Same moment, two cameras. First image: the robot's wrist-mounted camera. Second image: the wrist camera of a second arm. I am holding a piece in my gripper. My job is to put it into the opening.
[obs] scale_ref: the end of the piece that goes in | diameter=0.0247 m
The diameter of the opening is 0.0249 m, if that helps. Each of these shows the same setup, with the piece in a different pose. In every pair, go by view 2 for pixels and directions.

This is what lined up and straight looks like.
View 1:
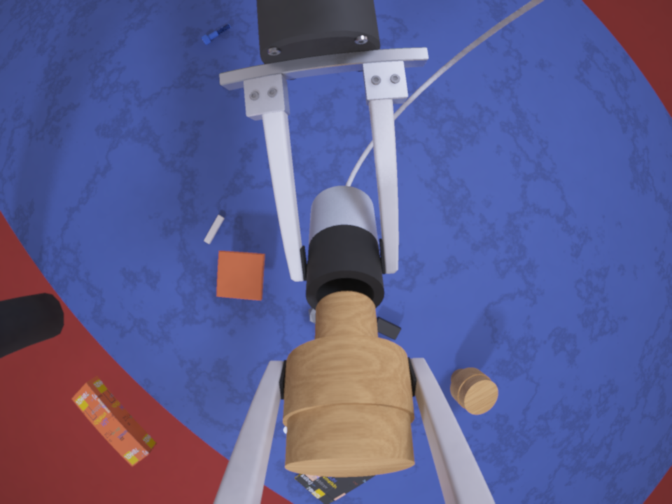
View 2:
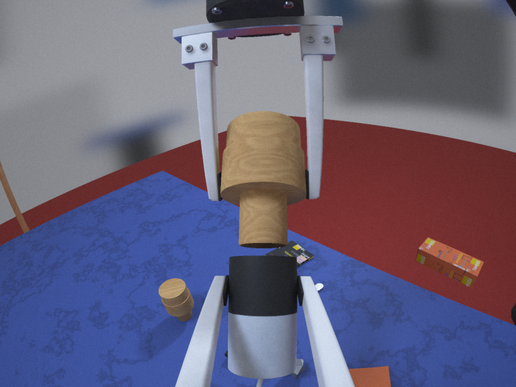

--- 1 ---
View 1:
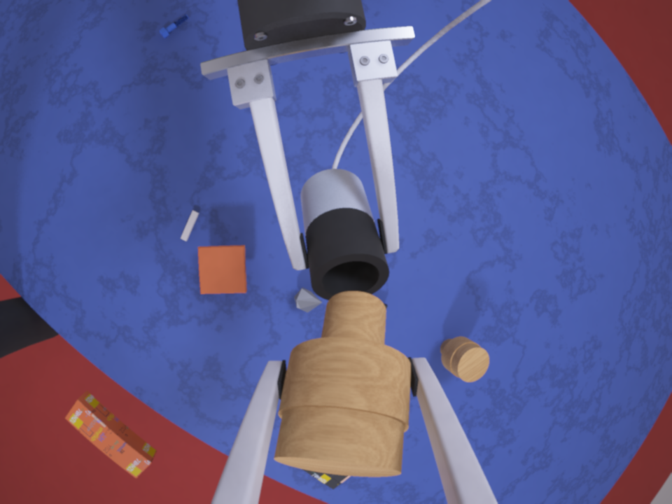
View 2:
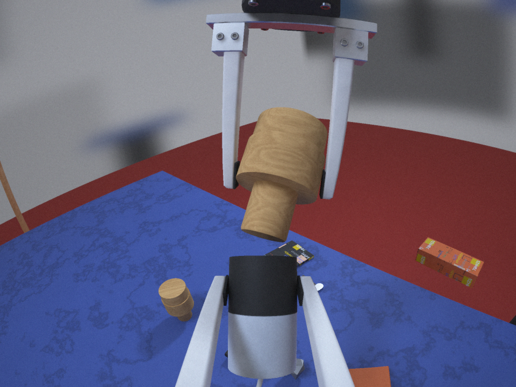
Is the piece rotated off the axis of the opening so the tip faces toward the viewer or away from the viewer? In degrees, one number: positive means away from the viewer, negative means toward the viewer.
2
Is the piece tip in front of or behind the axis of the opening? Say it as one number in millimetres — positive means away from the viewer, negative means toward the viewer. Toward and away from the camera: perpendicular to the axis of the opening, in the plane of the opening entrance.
3.4
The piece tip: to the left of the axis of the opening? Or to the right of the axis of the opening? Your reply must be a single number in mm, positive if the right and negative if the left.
-0.1
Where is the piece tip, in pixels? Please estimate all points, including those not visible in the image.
x=262, y=236
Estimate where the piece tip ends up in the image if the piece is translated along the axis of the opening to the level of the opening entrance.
x=262, y=258
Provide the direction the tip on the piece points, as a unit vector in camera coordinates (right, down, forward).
[-0.27, 0.93, -0.26]
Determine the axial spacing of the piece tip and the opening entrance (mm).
11.9 mm

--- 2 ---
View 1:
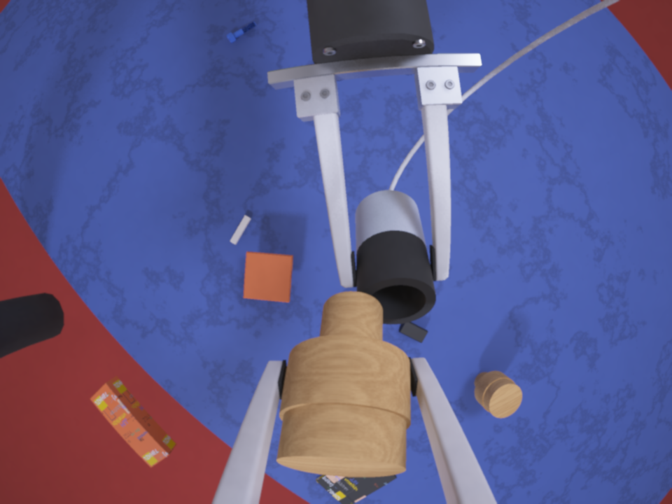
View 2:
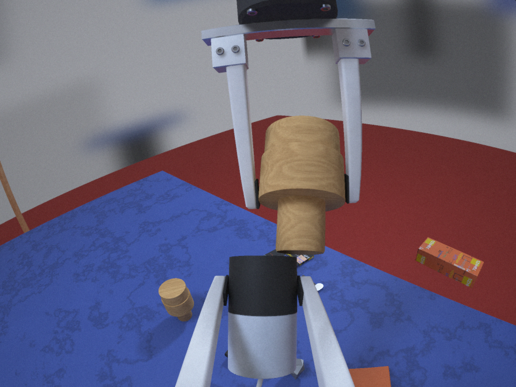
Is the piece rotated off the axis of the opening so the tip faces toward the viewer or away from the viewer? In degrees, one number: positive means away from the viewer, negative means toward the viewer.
0
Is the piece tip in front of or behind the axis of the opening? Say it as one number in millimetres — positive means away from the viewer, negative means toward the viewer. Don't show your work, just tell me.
-0.5
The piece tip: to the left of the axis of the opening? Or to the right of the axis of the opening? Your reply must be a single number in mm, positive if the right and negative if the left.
18.5
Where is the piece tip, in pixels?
x=300, y=252
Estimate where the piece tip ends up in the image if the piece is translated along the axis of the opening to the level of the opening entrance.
x=300, y=257
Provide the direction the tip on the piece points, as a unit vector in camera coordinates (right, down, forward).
[-0.07, 0.95, -0.30]
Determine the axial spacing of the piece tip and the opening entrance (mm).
2.6 mm

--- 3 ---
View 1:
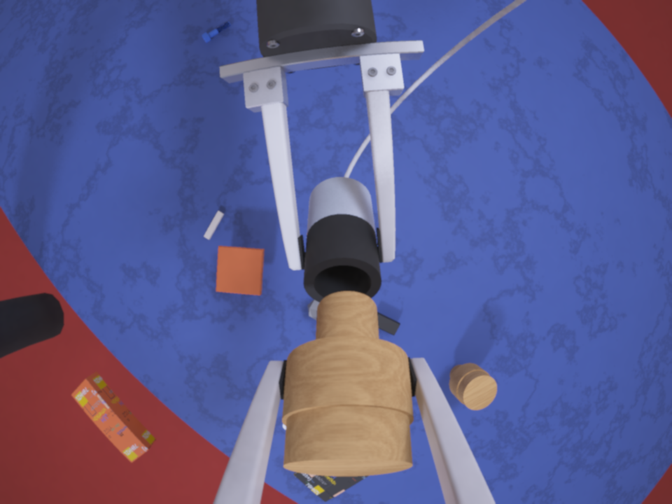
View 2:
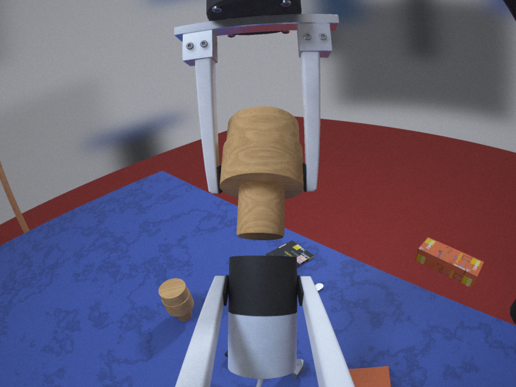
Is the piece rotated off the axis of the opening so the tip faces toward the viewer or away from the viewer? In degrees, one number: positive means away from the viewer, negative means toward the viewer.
-1
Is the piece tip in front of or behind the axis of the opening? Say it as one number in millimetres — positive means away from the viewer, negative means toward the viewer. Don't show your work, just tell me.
1.9
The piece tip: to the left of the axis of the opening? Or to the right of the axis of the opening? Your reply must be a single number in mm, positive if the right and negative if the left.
-1.4
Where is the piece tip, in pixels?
x=260, y=236
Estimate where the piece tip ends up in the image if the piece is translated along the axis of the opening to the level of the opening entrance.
x=260, y=258
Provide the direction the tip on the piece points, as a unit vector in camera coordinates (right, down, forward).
[-0.03, 0.95, -0.32]
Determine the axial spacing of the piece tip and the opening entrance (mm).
11.2 mm
